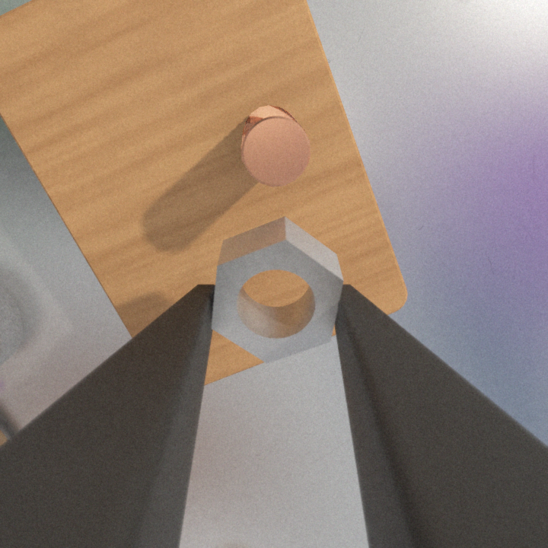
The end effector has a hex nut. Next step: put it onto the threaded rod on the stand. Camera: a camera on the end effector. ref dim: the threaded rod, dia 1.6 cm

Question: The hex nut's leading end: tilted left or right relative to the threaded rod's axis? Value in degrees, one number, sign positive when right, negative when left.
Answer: 3
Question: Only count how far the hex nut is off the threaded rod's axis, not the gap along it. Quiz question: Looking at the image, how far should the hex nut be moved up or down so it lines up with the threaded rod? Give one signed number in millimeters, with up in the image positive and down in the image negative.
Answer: +27.2 mm
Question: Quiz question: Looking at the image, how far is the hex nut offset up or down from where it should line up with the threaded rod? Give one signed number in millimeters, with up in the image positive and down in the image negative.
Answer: -27.2 mm
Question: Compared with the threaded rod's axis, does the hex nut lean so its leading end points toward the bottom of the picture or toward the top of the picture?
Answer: Up
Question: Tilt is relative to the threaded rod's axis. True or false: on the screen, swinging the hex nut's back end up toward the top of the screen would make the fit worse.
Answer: False
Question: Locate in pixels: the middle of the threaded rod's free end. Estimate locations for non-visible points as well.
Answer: [276, 152]
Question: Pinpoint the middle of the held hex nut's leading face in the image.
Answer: [275, 276]
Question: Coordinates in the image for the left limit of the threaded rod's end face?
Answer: [243, 152]
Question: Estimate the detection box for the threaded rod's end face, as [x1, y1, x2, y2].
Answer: [243, 118, 308, 184]
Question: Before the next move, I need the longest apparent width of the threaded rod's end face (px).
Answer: 66 px
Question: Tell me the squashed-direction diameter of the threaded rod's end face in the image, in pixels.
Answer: 65 px
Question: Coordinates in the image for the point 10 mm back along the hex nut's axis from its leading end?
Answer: [275, 296]
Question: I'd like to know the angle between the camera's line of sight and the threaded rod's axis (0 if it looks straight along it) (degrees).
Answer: 9°
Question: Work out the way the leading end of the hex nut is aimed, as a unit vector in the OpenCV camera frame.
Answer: [0.00, -0.44, 0.90]
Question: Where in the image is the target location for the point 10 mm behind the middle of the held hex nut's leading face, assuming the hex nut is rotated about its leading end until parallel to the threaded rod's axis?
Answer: [277, 293]
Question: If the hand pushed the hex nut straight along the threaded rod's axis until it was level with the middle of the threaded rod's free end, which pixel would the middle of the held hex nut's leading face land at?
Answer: [274, 266]
